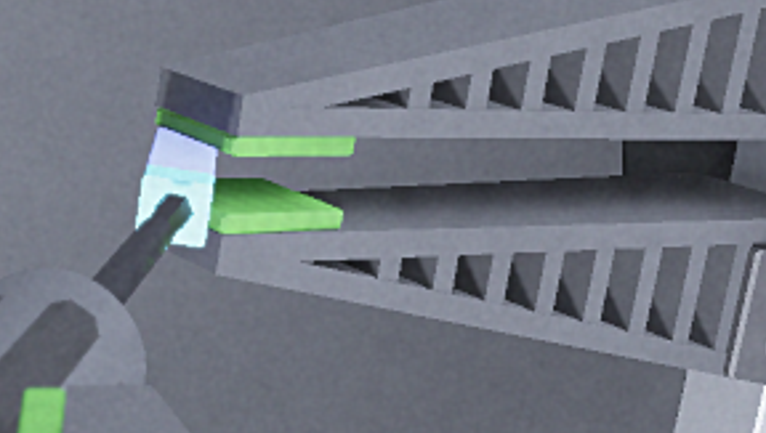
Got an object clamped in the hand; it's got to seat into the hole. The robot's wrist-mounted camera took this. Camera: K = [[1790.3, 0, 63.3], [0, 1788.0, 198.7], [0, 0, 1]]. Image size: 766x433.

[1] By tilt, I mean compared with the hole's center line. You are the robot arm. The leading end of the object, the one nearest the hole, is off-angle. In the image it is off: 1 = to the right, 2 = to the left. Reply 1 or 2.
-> 1
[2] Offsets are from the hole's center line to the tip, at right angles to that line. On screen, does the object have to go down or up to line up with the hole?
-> Down
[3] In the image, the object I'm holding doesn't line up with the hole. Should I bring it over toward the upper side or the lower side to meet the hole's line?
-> lower
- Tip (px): (176, 208)
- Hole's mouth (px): (173, 211)
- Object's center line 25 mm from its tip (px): (118, 278)
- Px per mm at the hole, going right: 10.9
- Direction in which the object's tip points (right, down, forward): [0.24, -0.21, 0.95]
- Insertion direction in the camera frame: [0.10, -0.22, 0.97]
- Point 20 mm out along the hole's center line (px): (163, 267)
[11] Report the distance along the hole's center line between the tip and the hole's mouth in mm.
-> Can't tell exactly when looking along the axis: probably 0 to 12 mm. A look from the side would help.
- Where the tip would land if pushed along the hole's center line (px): (178, 198)
